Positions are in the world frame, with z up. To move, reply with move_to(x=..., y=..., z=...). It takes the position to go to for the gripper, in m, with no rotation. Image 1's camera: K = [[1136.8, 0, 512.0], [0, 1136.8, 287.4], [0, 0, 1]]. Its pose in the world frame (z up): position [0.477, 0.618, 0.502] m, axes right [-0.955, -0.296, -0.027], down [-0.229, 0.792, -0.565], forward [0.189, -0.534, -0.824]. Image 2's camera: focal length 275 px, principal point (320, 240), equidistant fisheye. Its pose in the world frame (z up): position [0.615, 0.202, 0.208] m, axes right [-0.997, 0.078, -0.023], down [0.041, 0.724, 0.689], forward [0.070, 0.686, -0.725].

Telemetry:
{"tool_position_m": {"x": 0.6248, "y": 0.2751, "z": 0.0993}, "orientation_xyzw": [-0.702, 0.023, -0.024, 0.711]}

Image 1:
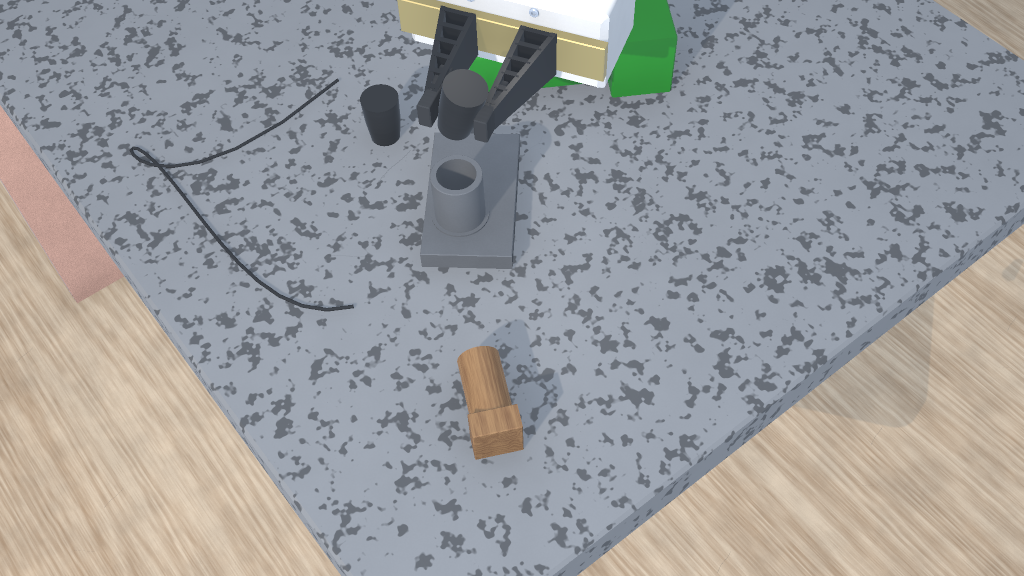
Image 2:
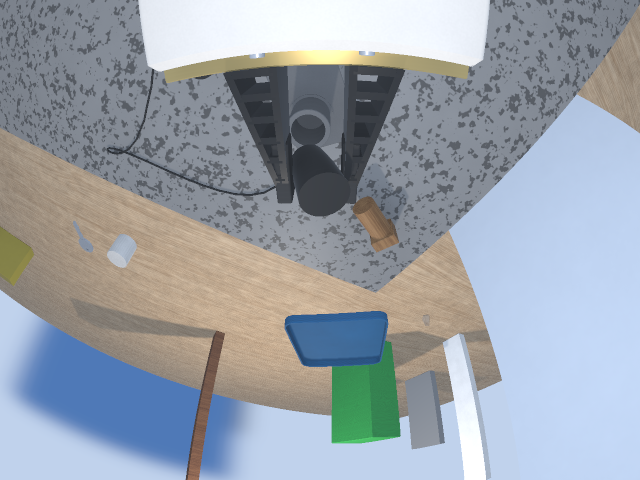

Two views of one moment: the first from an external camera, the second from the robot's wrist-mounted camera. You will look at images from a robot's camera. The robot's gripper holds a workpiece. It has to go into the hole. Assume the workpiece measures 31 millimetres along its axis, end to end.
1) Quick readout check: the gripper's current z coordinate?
0.0993 m
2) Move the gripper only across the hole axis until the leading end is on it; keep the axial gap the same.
move_to(x=0.6272, y=0.2740, z=0.0993)
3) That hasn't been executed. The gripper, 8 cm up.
move_to(x=0.6248, y=0.2751, z=0.1793)
